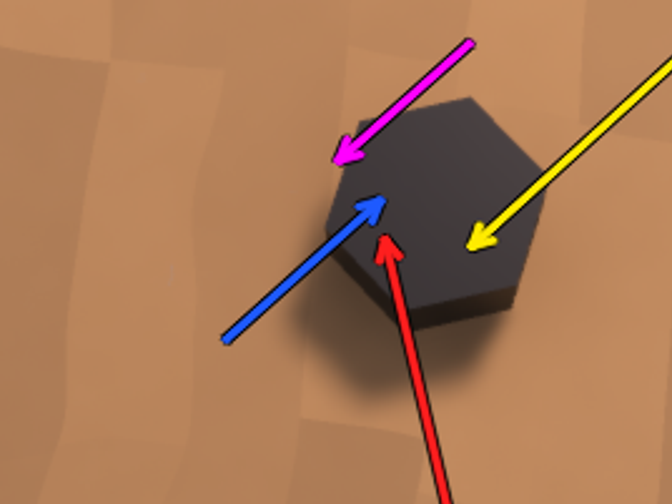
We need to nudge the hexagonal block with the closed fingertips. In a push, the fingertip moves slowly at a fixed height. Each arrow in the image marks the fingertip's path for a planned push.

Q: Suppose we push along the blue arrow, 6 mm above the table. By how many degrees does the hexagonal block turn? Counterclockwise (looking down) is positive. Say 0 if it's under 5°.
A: -25
